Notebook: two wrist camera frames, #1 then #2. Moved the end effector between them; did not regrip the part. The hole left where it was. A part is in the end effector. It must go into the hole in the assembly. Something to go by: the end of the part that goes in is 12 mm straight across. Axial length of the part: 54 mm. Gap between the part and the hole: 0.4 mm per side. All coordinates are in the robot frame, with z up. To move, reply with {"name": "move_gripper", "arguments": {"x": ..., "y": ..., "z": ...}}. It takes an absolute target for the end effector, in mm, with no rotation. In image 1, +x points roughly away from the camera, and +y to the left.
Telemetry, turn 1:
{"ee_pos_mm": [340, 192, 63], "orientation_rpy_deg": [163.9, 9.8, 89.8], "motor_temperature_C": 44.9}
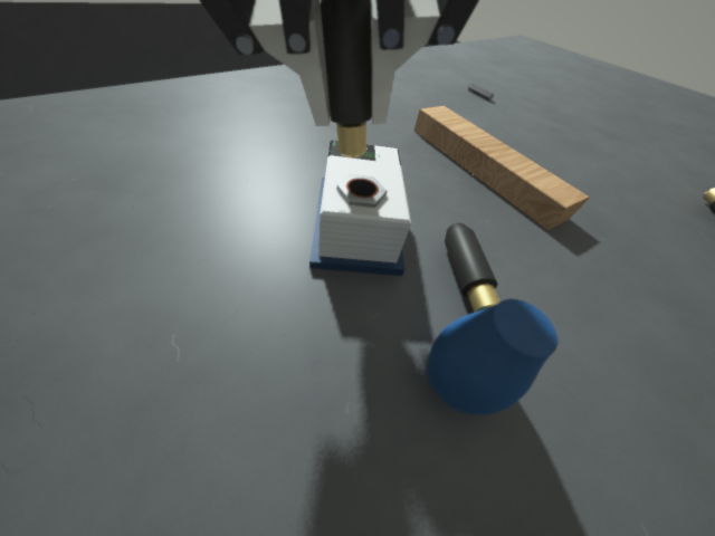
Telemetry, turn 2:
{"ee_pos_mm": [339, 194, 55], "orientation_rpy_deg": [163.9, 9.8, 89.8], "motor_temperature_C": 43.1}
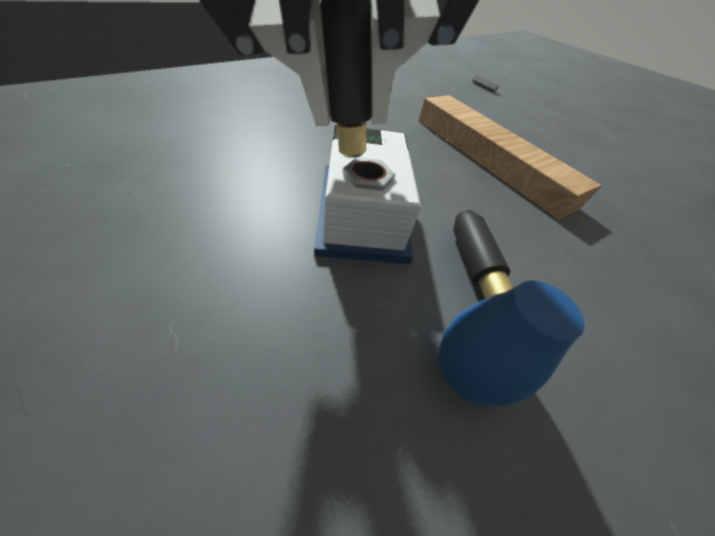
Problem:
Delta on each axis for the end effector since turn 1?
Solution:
[-1, 2, -8]
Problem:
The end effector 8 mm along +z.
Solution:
{"name": "move_gripper", "arguments": {"x": 339, "y": 194, "z": 63}}
